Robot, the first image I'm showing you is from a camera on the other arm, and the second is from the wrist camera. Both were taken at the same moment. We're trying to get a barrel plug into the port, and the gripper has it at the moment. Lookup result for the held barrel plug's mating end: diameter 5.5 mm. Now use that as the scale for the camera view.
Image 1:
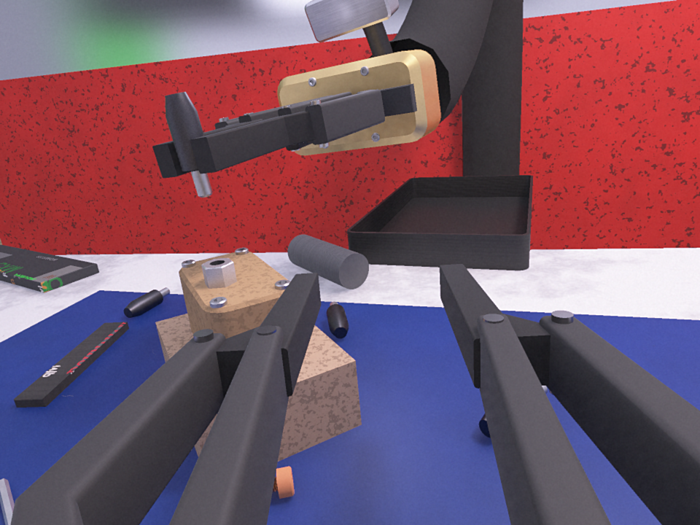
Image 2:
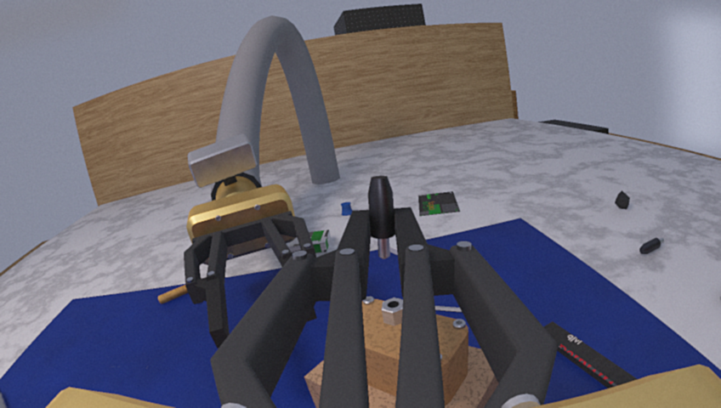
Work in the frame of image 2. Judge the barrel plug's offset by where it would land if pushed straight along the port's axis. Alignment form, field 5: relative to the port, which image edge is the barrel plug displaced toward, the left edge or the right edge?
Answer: Left edge

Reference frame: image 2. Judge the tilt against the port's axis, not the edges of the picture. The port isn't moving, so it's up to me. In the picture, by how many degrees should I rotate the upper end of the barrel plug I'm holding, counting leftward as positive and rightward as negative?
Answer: 5°

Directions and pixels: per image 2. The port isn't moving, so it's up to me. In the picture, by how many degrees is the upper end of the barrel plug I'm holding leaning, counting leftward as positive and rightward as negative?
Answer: -5°

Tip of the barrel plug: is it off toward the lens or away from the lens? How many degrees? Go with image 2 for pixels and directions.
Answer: Toward the lens, 3°
